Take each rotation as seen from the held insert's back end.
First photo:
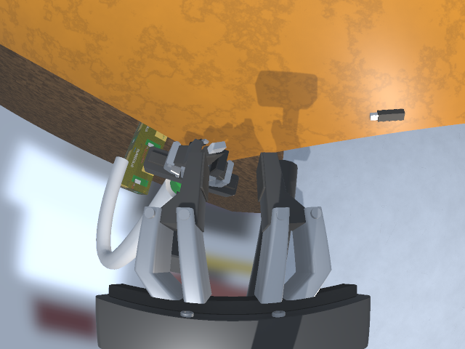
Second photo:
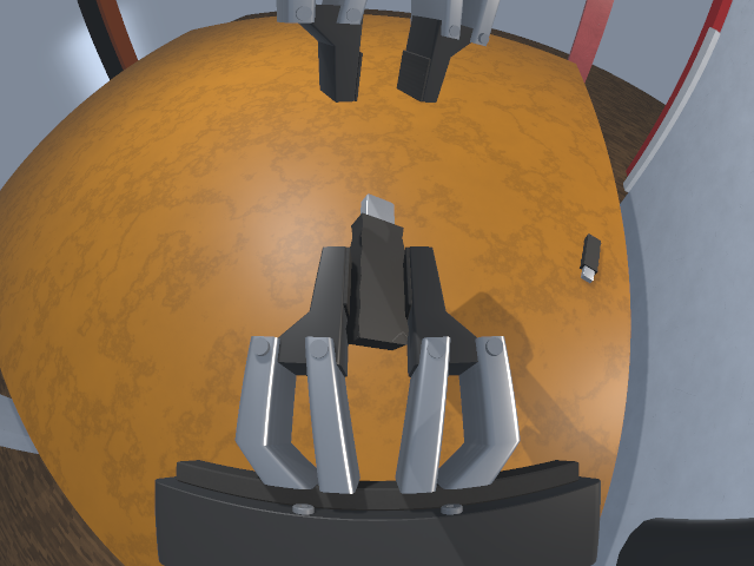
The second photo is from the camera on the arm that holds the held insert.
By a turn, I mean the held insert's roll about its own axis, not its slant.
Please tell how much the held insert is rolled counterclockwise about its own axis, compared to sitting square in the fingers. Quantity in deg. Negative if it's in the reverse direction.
-30
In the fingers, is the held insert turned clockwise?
Yes
